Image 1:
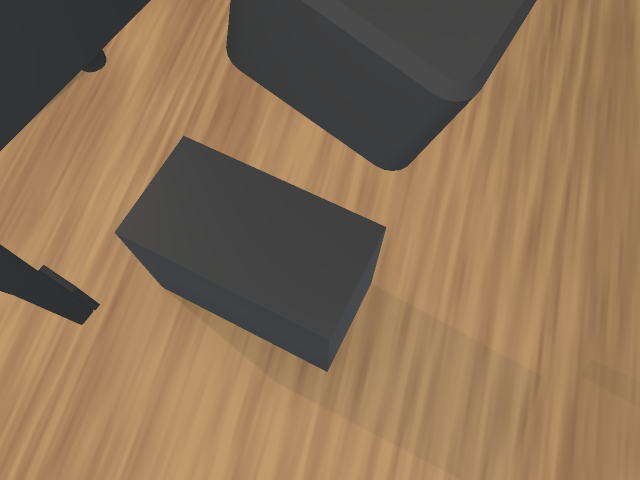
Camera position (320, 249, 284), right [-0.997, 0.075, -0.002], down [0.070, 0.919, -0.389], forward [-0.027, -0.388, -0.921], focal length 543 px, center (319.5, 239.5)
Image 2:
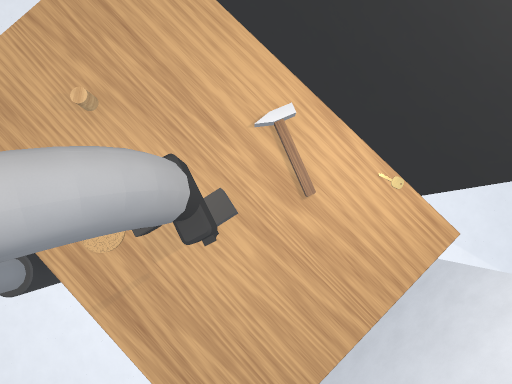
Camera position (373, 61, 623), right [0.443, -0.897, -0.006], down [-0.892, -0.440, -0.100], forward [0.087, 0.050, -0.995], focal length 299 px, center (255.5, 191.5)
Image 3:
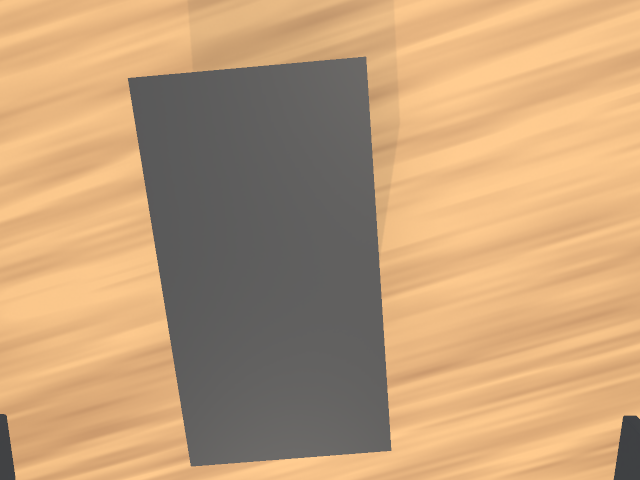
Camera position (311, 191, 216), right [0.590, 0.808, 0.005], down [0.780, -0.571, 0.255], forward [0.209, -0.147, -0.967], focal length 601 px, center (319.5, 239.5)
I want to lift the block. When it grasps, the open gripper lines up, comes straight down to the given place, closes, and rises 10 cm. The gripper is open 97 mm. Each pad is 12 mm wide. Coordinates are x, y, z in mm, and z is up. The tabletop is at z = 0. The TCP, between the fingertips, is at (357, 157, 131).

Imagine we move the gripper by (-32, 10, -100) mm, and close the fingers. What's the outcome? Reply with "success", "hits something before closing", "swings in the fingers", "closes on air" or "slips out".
success

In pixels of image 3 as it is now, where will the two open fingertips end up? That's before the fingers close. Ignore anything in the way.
(123, 166) and (438, 167)
